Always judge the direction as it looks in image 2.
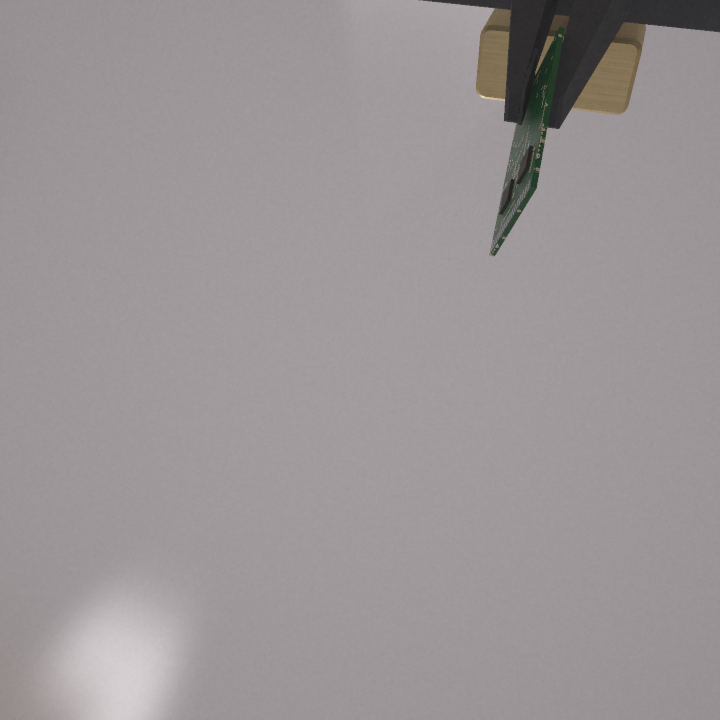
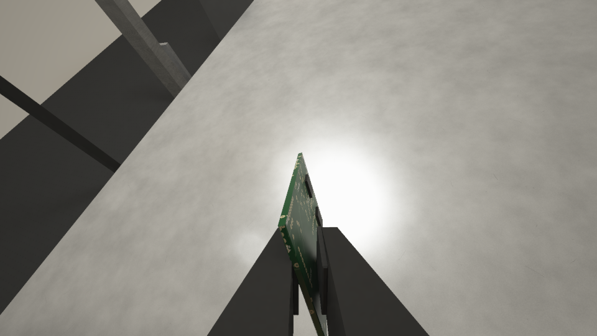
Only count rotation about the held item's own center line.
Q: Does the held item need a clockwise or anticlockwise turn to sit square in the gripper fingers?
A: Clockwise
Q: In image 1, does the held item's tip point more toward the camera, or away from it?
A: Toward
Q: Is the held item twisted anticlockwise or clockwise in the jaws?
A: Anticlockwise
